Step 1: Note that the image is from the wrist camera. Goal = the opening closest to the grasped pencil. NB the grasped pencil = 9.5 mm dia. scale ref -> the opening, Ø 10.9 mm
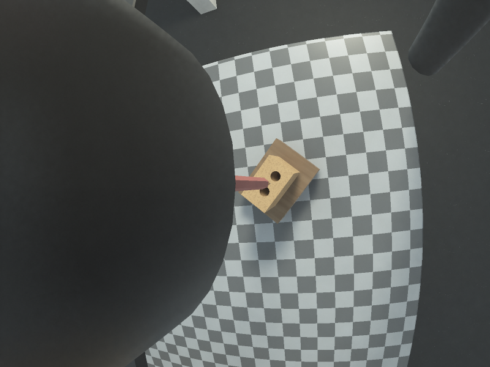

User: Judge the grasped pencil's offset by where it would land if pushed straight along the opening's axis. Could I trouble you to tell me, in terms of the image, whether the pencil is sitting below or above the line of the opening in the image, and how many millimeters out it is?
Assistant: Below, 5 mm
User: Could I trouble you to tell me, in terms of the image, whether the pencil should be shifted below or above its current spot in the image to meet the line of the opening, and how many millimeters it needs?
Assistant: Above, 5 mm
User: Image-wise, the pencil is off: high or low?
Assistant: Low
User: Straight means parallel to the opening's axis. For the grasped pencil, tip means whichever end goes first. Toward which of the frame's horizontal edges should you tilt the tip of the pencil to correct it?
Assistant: Toward the top edge
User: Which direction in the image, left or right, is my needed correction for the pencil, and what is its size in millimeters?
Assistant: Left, 3 mm
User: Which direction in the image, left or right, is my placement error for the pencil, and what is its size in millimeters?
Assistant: Right, 3 mm
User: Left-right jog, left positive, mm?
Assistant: 3 mm
